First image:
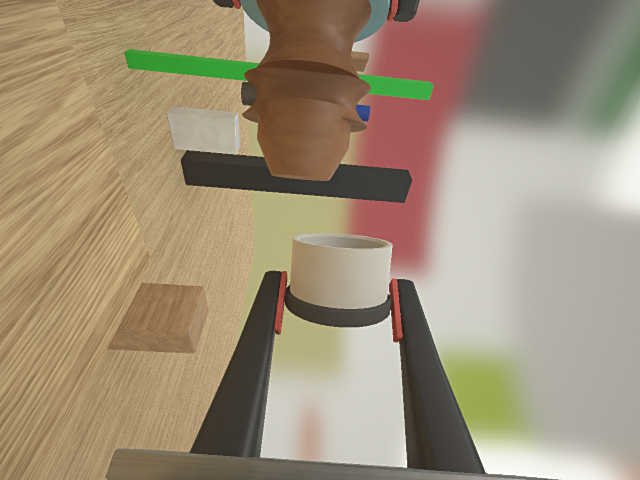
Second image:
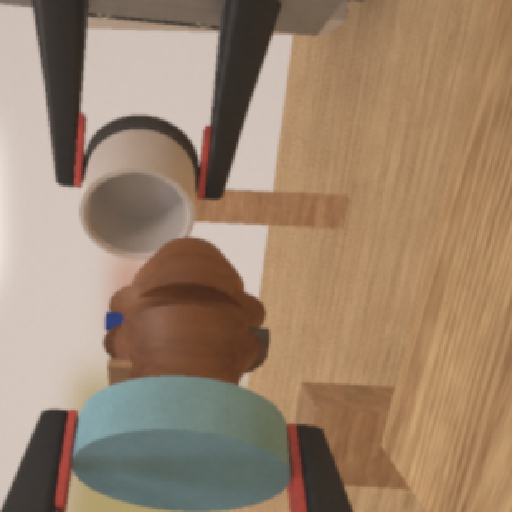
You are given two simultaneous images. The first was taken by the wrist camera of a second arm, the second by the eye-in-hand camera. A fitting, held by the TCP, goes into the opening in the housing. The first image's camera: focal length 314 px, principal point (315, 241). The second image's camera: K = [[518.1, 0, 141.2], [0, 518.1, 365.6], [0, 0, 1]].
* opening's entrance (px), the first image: (341, 240)
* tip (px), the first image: (300, 177)
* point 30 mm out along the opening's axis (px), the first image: (348, 151)
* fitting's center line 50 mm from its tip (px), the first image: (313, 12)
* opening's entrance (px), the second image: (136, 218)
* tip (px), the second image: (188, 263)
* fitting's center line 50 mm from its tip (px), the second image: (181, 428)
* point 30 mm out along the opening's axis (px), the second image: (129, 293)
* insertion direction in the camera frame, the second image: [0.06, -0.83, 0.56]
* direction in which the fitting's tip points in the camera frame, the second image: [0.08, -0.84, 0.54]
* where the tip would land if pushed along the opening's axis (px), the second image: (189, 214)
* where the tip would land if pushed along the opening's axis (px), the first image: (297, 238)
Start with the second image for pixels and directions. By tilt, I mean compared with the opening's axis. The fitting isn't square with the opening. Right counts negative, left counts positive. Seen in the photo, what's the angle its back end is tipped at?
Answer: 1.5°
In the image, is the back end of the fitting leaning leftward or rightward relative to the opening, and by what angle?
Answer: Leftward, 1.5°
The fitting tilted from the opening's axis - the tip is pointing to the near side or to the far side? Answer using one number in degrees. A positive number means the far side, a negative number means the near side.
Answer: -0.9
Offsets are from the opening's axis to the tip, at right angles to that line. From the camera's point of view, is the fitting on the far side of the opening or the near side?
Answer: The near side
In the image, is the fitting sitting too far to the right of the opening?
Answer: Yes
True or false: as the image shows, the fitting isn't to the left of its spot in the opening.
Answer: True
